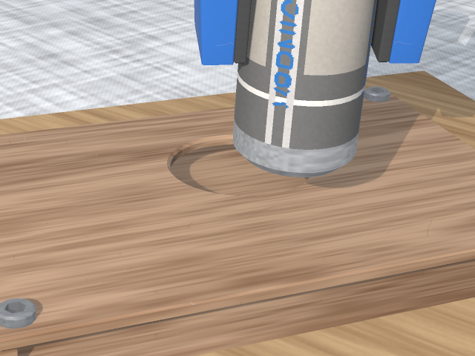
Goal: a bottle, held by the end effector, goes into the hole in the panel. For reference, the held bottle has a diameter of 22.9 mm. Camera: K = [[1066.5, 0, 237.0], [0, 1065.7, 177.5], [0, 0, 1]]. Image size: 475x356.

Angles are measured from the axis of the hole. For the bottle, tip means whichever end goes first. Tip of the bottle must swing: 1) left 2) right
2
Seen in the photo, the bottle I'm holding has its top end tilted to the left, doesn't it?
No
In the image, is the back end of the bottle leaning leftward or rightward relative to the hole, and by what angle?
Rightward, 2°
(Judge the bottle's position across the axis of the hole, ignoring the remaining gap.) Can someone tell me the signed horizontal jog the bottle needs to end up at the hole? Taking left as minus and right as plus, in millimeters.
-10.4 mm
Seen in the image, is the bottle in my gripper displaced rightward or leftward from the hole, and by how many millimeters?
Rightward, 10.4 mm
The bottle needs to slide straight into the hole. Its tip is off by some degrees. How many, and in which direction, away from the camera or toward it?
3 degrees, away from the camera.
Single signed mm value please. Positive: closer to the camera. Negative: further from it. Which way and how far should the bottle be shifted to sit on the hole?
-32.4
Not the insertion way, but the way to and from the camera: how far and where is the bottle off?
32.4 mm too close to the camera
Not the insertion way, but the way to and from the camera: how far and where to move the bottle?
32.4 mm farther from the camera
